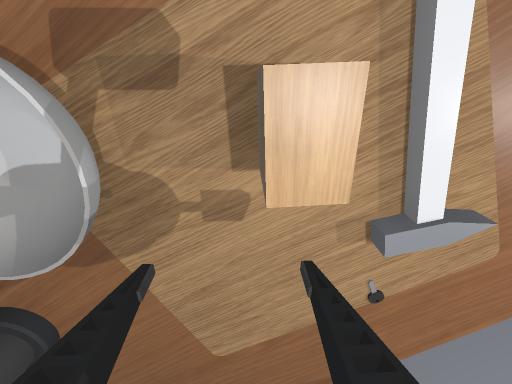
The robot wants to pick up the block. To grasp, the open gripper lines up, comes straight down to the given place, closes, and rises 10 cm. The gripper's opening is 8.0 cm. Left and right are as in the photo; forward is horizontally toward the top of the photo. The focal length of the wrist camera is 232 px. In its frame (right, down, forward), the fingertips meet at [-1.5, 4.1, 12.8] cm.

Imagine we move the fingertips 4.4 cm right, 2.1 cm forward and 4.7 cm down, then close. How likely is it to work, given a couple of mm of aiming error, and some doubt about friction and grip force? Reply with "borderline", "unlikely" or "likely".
borderline

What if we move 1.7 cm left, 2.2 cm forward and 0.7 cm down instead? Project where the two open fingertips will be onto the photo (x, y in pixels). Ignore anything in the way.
[119, 227] and [269, 225]

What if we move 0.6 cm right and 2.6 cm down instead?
[178, 239] and [301, 237]
